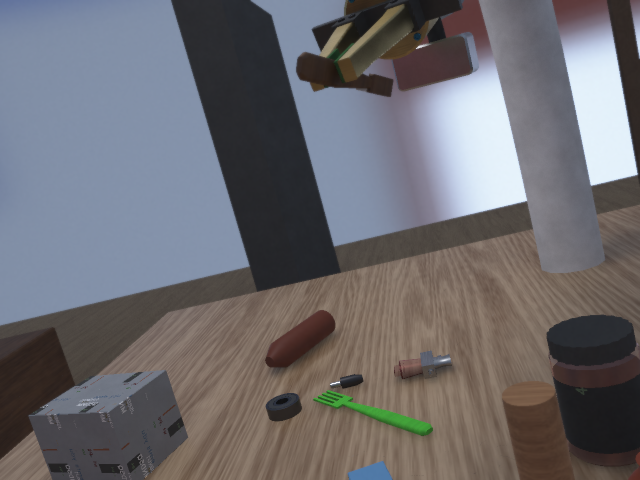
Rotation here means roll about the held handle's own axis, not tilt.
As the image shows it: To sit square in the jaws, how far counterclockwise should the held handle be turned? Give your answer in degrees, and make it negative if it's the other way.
20

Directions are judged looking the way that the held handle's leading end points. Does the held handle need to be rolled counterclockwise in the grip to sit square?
no
